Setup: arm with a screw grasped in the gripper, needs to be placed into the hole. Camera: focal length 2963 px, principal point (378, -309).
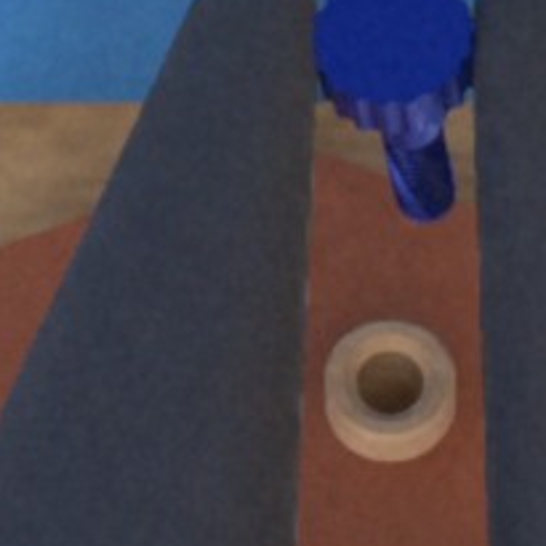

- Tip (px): (426, 196)
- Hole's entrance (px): (389, 377)
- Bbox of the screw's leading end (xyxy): [395, 168, 457, 224]
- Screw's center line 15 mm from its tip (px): (401, 78)
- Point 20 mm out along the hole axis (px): (385, 255)
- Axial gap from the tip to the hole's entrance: 35.9 mm
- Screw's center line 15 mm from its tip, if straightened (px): (424, 78)
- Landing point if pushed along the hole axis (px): (428, 425)
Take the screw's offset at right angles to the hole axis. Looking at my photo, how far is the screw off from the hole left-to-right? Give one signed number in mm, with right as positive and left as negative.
+2.8 mm
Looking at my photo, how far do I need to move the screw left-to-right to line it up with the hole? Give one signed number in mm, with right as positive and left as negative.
-2.8 mm
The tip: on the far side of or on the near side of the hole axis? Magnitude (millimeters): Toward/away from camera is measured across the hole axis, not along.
3.8 mm to the near side
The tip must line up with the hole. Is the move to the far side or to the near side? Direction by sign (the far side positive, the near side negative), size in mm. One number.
3.8
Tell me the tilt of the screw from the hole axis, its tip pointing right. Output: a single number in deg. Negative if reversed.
5
